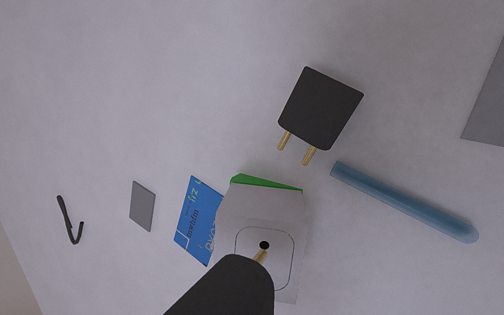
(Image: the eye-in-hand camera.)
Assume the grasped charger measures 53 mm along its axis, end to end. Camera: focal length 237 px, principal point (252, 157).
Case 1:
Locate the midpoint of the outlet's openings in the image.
(262, 259)
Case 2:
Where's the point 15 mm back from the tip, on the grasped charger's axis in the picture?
(247, 295)
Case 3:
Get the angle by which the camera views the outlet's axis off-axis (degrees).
38.3
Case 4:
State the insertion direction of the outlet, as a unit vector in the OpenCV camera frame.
[0.10, -0.26, 0.96]
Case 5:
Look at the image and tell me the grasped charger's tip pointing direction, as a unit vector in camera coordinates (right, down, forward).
[0.46, -0.17, 0.87]
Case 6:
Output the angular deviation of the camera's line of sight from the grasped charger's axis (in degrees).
43.1
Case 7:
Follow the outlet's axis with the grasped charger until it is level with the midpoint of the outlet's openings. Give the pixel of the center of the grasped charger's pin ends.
(266, 237)
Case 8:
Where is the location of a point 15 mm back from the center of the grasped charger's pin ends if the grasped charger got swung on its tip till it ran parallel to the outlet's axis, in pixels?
(261, 300)
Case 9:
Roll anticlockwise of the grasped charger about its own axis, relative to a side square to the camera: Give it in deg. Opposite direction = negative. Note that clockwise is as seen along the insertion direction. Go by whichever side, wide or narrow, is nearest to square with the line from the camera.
28.0
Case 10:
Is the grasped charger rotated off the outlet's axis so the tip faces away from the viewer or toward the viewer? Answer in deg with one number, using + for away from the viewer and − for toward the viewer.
2.2
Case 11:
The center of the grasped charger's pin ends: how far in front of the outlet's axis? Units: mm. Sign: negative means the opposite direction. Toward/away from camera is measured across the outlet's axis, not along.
14.5
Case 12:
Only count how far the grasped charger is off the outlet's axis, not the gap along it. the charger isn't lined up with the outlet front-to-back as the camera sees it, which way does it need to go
back, away from the camera
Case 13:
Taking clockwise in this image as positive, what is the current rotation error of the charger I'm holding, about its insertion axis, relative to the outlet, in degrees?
-5.4°
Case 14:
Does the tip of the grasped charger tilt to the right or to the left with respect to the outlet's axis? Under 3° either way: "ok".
Right
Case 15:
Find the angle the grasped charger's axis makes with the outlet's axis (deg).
21.4
